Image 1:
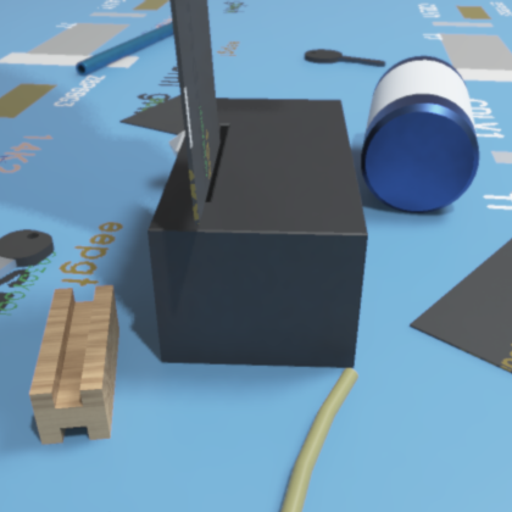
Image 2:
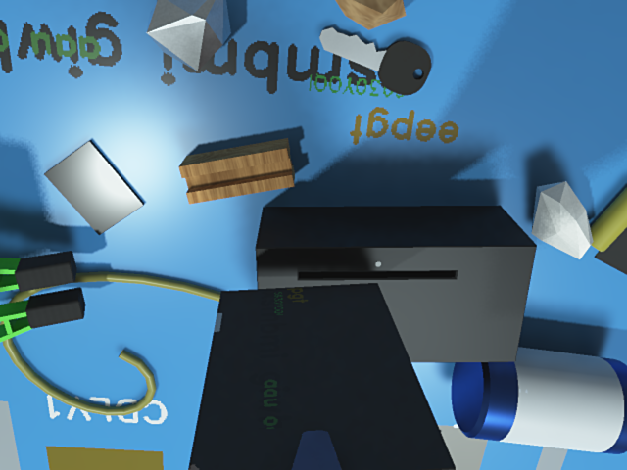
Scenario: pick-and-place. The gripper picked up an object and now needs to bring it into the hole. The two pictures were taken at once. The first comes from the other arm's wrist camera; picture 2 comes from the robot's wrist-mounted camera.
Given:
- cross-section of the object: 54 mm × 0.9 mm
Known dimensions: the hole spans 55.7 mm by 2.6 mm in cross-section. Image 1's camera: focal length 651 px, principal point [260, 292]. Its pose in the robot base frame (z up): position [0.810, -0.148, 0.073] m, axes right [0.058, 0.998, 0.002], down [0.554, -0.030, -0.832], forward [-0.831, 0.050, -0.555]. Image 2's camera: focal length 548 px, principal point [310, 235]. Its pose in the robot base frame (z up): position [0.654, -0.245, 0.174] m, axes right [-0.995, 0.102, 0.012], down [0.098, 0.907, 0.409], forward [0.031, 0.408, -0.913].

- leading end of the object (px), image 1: [209, 178]
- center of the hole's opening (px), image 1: [215, 157]
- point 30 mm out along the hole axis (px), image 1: [211, 45]
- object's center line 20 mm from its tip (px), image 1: [201, 93]
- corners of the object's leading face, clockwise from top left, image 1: [216, 145], [219, 145], [200, 222], [195, 222]
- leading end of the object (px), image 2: [299, 287]
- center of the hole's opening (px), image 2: [377, 275]
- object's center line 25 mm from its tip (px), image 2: [304, 324]
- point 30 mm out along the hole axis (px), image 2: [389, 322]
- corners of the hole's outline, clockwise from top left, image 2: [298, 272], [456, 271], [455, 278], [298, 279]
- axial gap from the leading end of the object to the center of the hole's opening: 5.9 mm
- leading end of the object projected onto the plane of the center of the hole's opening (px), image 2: [300, 279]
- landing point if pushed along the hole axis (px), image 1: [210, 200]

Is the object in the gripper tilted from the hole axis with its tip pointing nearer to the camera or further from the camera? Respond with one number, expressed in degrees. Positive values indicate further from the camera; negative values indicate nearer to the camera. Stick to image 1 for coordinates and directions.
-4

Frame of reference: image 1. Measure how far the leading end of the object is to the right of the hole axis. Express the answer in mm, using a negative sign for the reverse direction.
-1.9

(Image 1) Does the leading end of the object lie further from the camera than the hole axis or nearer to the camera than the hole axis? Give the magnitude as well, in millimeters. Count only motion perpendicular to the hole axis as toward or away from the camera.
27.4 mm nearer

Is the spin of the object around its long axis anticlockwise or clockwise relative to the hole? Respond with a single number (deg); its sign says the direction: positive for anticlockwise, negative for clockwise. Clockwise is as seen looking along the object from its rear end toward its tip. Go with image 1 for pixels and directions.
1

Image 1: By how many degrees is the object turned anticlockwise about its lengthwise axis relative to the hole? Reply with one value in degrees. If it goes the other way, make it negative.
1
